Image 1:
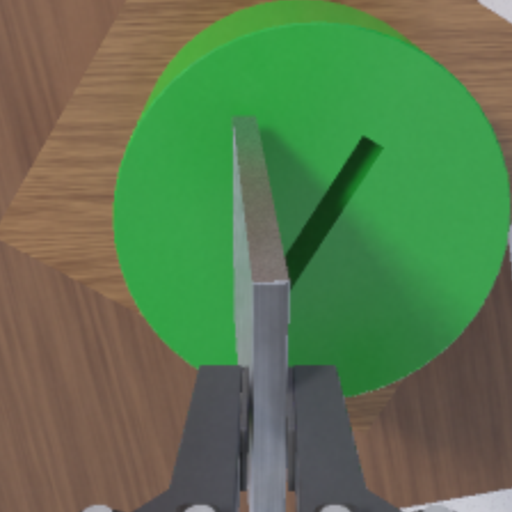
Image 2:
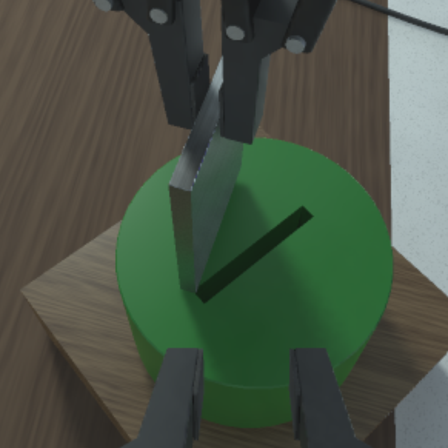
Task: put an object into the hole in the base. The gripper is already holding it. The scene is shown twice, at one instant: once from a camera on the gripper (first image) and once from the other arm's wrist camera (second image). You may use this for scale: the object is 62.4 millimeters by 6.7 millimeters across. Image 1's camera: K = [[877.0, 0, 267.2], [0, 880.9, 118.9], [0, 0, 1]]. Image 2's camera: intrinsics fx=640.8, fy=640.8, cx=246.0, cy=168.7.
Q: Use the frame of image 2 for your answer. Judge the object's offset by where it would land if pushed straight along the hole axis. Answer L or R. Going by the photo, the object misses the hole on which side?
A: L
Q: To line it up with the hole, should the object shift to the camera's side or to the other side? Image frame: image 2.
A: the camera's side
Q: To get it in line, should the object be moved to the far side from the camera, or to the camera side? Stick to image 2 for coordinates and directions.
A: To the camera side, 10.4 mm.
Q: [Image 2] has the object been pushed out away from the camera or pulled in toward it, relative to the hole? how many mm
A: pushed out away from the camera, 10.4 mm
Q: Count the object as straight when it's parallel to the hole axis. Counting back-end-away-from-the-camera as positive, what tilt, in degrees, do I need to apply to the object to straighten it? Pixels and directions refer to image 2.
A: 6 degrees
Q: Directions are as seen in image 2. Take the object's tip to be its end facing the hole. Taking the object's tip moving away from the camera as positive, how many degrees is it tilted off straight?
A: 6°
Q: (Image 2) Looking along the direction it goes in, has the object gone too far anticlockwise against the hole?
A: Yes
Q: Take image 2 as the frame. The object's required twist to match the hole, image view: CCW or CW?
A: CW
